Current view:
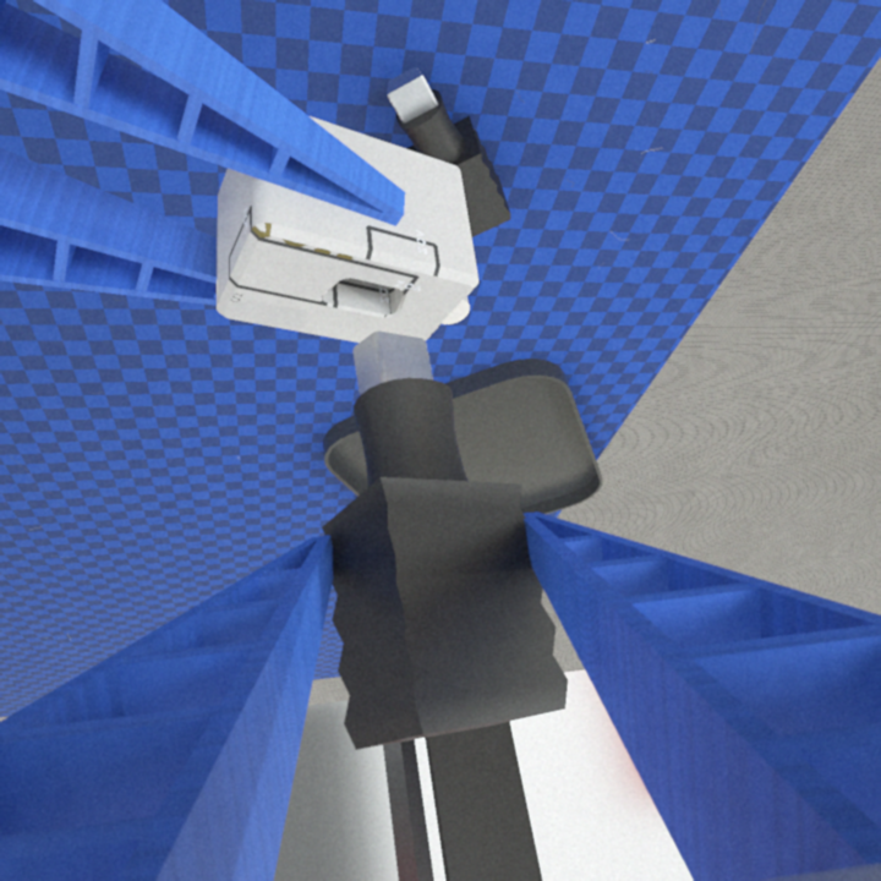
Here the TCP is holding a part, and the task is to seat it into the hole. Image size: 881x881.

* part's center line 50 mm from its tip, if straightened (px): (416, 575)
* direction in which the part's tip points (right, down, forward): [-0.17, -0.90, 0.39]
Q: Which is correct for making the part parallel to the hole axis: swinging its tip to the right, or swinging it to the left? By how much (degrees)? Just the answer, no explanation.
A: right, 3.4 deg
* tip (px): (392, 344)
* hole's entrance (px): (366, 298)
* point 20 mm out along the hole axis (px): (373, 378)
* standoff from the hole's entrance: 11.8 mm
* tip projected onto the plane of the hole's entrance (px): (387, 298)
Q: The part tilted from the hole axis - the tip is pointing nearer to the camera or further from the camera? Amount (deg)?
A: nearer, 0.3 deg
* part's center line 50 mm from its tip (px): (432, 574)
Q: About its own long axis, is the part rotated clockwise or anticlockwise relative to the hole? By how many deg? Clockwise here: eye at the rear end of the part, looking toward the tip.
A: clockwise, 2.0 deg
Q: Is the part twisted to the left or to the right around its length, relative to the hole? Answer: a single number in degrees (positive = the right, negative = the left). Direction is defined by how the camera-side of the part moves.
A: 2.0
